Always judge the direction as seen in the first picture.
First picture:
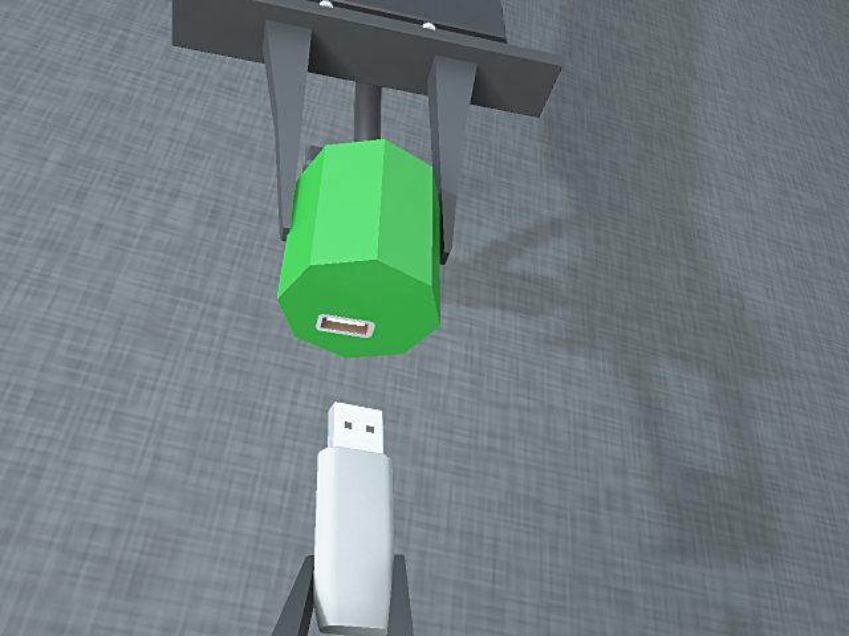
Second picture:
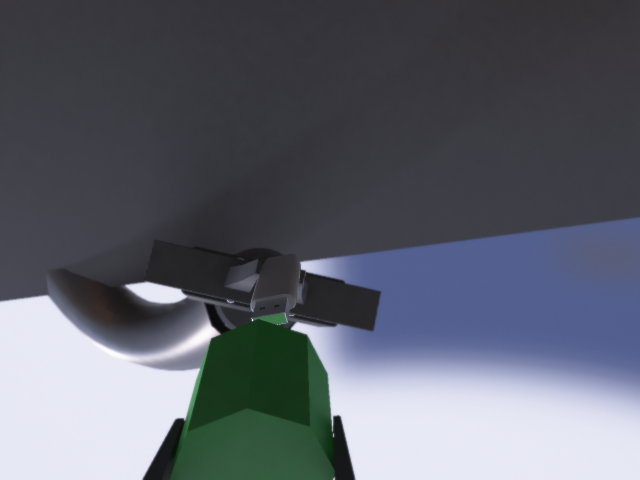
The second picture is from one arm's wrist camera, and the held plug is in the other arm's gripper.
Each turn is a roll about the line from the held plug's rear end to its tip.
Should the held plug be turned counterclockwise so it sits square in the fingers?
Yes
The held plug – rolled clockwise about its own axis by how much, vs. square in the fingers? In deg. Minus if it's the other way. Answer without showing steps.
27.2
